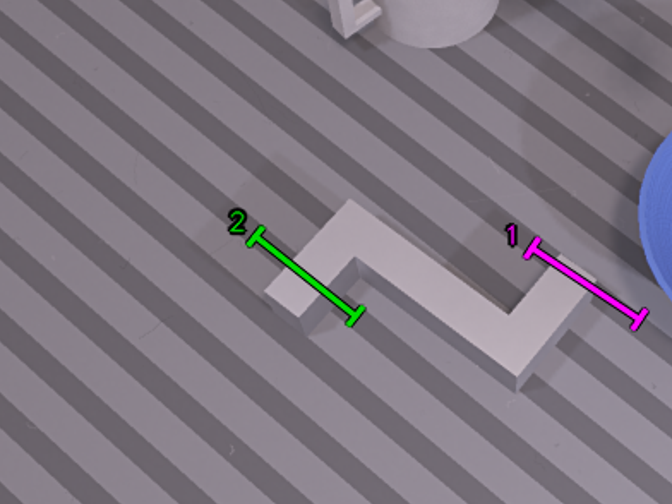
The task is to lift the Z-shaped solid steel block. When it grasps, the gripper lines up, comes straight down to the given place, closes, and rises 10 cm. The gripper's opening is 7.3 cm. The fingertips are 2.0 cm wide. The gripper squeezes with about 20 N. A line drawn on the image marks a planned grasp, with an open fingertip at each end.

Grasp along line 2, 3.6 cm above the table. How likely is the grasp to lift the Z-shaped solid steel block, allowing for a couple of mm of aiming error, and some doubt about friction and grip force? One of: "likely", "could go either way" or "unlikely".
unlikely
